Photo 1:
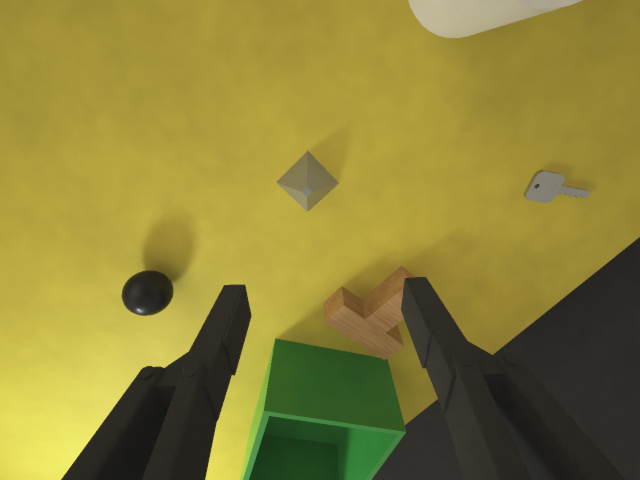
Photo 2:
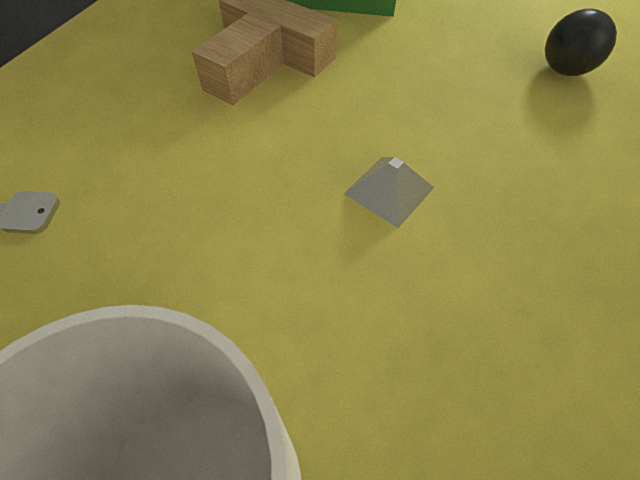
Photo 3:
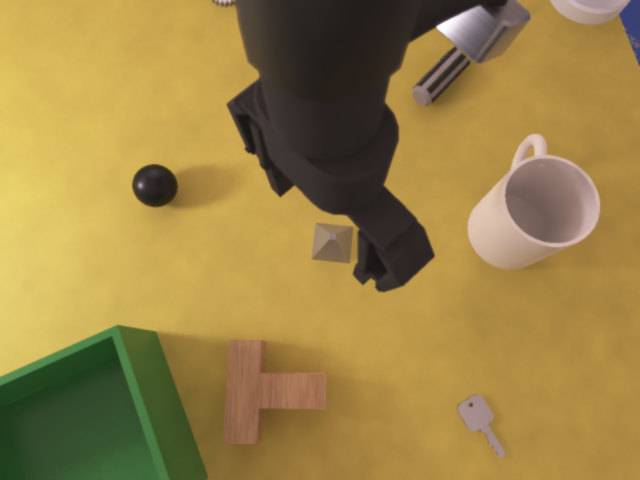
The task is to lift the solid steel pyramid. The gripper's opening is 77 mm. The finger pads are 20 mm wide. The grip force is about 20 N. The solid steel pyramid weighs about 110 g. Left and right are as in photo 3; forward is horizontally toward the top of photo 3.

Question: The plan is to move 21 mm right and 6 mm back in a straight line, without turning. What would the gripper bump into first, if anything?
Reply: Nothing
